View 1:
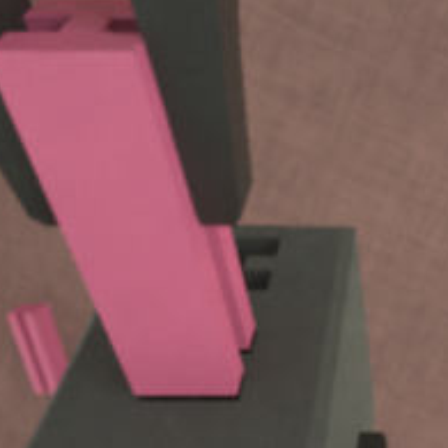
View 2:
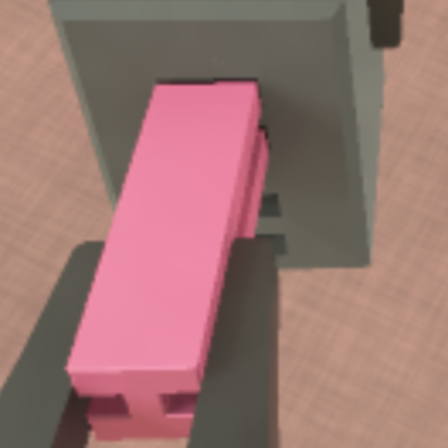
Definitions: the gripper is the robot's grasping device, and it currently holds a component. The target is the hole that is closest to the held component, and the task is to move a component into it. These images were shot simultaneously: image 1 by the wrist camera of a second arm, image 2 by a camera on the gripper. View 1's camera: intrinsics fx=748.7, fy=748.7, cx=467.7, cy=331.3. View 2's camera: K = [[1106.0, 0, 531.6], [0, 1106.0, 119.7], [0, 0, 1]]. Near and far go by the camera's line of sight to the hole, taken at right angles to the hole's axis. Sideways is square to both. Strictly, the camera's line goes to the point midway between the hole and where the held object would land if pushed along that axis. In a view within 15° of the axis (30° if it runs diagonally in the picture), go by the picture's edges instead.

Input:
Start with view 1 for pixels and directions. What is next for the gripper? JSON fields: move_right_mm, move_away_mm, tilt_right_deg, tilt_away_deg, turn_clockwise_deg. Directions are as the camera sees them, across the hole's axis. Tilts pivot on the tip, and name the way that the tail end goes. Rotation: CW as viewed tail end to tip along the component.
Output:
{"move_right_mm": 0.0, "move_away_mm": 0.0, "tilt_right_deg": 0, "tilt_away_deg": 0, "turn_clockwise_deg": 0}
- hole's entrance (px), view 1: (199, 363)
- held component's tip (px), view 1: (198, 360)
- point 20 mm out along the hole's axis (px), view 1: (156, 235)
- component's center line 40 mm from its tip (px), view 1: (92, 46)
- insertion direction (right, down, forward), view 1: [-0.02, 0.72, 0.70]
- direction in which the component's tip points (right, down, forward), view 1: [-0.02, 0.72, 0.70]
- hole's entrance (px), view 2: (215, 116)
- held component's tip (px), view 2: (214, 119)
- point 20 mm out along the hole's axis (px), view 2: (186, 233)
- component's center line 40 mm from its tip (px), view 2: (149, 387)
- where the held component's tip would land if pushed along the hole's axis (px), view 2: (215, 116)
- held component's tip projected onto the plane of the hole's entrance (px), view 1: (199, 363)
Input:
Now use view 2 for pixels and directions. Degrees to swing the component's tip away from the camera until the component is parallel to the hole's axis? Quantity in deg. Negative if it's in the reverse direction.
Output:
0.0
